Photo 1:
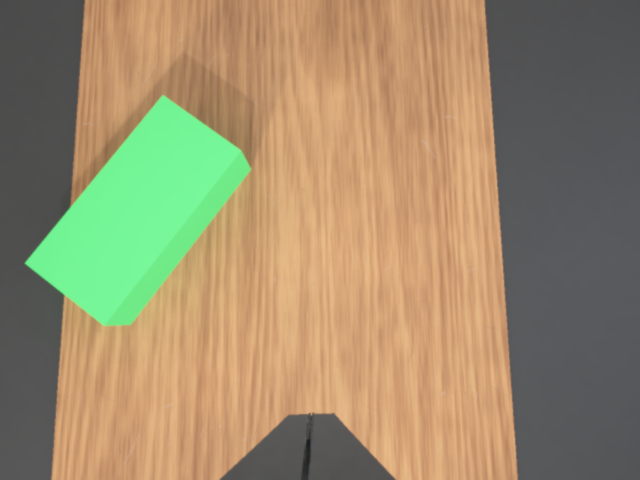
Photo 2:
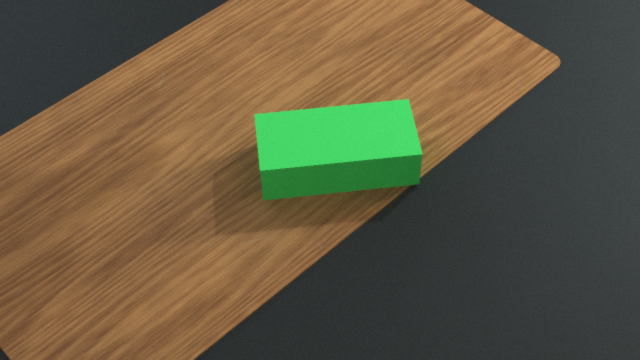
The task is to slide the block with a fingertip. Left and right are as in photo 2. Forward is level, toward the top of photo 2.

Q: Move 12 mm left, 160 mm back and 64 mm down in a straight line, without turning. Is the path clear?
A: Yes.
